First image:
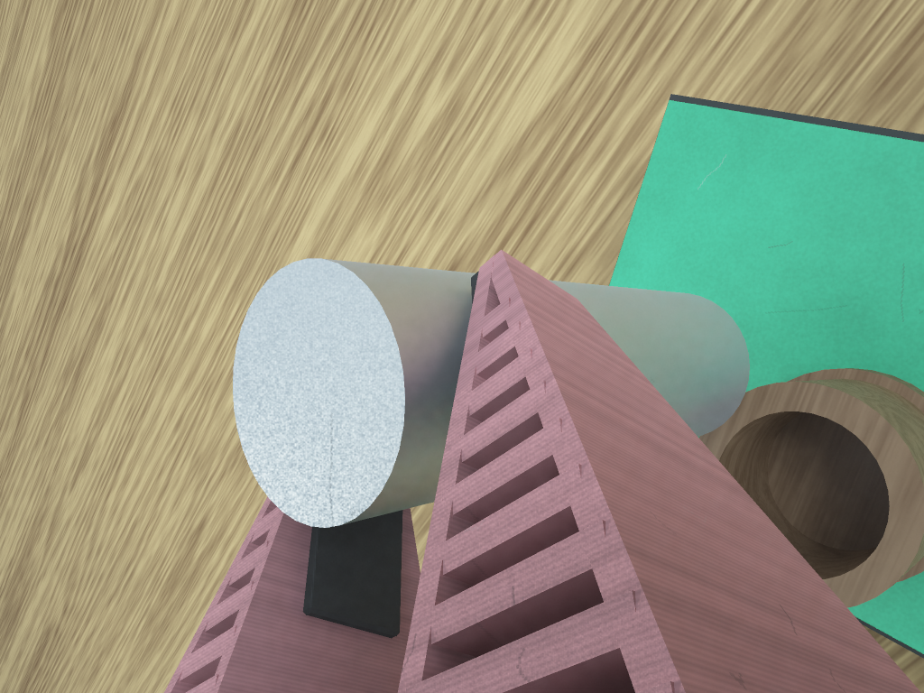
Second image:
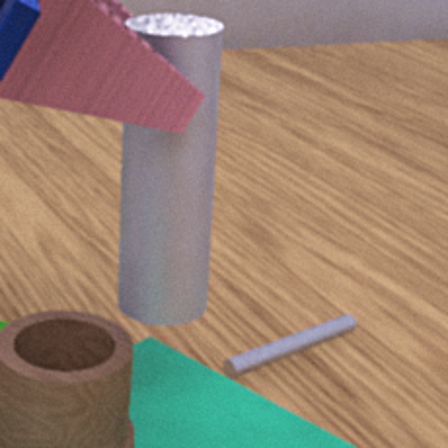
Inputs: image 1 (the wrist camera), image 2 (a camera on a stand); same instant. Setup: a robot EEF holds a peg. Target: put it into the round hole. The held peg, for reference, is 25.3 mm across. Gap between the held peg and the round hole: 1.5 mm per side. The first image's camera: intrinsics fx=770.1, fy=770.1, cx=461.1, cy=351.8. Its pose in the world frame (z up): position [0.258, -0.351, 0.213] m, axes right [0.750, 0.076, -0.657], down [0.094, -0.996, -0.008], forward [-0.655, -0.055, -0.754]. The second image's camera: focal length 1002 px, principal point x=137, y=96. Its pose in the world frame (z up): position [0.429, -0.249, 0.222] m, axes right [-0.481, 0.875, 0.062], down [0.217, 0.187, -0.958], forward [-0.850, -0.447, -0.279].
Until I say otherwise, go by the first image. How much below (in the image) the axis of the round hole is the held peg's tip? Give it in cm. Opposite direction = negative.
-2.50
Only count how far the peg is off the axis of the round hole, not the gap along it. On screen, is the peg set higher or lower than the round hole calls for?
higher
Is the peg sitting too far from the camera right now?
Yes
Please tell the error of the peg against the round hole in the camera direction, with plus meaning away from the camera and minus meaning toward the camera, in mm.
+11.1 mm
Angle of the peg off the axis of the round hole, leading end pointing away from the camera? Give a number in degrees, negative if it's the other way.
0
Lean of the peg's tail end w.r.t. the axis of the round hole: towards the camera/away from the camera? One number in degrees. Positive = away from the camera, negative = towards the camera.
0
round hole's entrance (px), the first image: x=796, y=494
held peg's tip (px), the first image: x=676, y=365
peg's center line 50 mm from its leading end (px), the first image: x=502, y=378
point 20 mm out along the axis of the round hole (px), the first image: x=752, y=512
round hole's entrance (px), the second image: x=64, y=343
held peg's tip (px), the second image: x=162, y=303
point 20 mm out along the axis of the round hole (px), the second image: x=67, y=278
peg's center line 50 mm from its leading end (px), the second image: x=169, y=134
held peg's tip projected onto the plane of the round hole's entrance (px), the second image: x=159, y=337
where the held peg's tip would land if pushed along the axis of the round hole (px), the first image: x=702, y=365
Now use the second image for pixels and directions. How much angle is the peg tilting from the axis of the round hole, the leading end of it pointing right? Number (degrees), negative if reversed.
2
